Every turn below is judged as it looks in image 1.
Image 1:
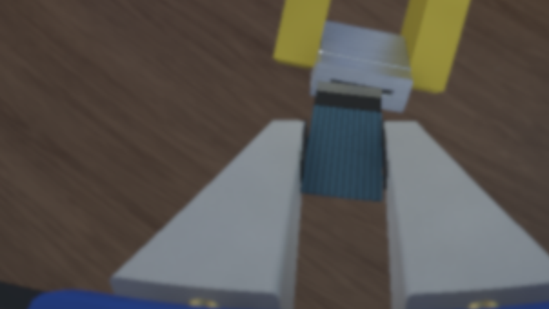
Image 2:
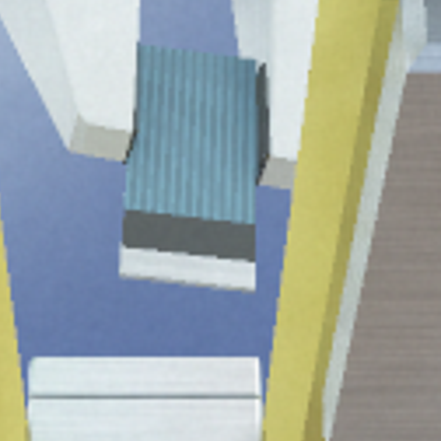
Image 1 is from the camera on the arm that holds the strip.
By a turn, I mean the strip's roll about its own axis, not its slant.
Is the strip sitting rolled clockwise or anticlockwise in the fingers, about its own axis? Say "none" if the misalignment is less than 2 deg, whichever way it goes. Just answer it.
clockwise
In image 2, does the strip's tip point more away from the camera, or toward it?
toward
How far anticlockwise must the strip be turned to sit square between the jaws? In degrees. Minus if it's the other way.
6
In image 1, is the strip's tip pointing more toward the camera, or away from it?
away
